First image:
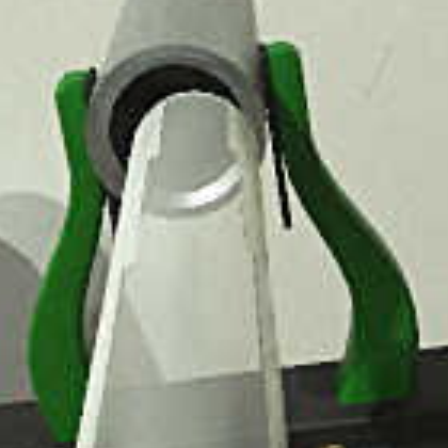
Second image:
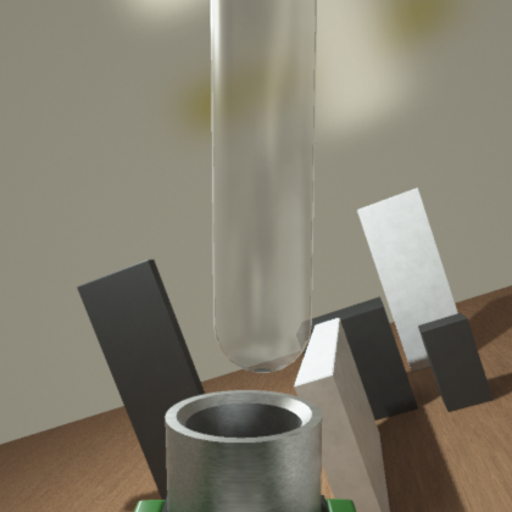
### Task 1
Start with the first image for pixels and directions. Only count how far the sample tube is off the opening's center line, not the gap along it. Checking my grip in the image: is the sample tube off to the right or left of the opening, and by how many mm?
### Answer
Right, 3 mm
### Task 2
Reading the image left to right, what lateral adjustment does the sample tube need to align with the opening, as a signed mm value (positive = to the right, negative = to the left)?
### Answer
-3 mm
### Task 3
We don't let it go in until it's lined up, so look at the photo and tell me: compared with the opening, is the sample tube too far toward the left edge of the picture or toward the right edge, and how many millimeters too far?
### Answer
Toward the right edge, 3 mm
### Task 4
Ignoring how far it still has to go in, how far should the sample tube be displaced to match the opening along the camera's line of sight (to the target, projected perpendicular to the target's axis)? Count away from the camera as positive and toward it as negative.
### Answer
+2 mm
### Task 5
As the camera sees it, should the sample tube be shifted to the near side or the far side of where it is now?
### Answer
the far side
